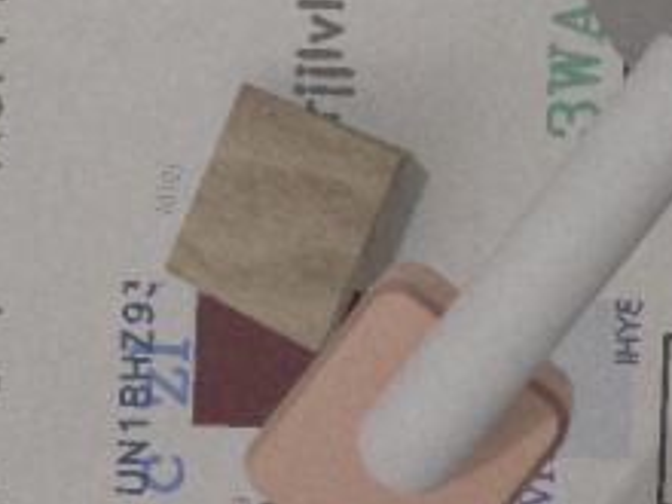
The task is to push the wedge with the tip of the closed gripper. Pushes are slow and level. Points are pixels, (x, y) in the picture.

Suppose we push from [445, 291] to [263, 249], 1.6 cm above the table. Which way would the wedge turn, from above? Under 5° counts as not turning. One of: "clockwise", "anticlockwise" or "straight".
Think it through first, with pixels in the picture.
In the picture, it goes mostly left.
The center of mass is at [305, 222]. Projected to the push's height, it's at [301, 224].
The push's line passes below the center of mass.
Pushing left, below the center of mass, turns it clockwise.
Answer: clockwise
